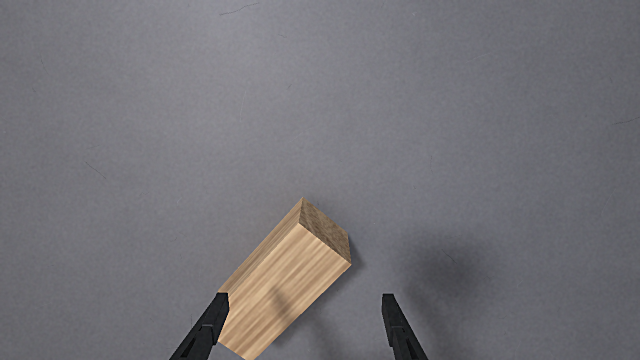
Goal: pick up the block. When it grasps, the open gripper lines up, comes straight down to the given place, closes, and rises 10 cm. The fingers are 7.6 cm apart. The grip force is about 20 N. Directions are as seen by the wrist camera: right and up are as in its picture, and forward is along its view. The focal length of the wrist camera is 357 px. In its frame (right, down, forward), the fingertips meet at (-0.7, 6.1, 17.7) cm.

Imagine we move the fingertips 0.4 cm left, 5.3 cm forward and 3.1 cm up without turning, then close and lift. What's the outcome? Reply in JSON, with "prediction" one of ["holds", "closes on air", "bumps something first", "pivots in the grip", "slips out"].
{"prediction": "slips out"}
